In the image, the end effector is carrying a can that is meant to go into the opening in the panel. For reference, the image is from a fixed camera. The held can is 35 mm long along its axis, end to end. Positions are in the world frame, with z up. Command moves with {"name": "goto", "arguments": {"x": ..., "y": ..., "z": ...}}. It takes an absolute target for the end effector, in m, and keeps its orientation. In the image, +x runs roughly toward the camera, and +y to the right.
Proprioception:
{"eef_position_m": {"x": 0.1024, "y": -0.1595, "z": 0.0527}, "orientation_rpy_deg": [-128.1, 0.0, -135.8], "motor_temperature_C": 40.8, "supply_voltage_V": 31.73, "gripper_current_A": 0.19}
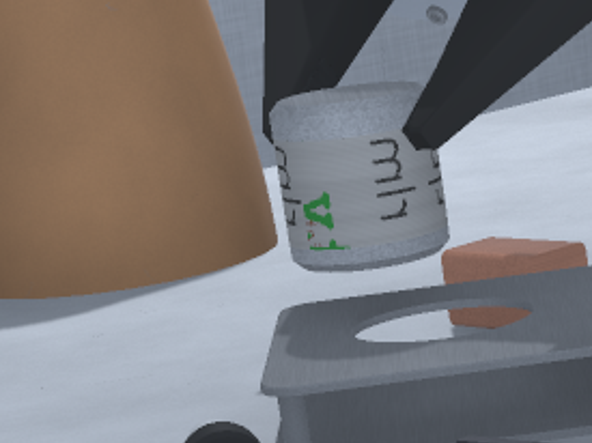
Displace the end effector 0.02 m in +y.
{"name": "goto", "arguments": {"x": 0.1024, "y": -0.1395, "z": 0.0527}}
